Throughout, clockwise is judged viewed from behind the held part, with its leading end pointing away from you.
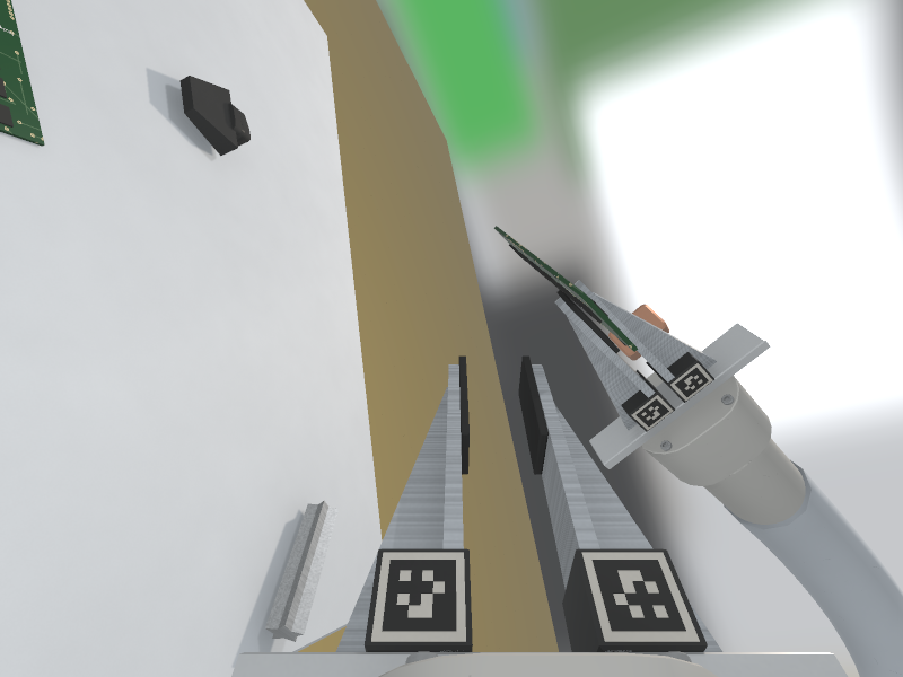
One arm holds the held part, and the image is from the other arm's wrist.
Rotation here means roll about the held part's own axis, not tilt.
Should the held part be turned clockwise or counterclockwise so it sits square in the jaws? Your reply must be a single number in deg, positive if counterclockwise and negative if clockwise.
4.3
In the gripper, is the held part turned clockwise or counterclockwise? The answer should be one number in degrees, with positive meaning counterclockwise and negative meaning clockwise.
-4.3
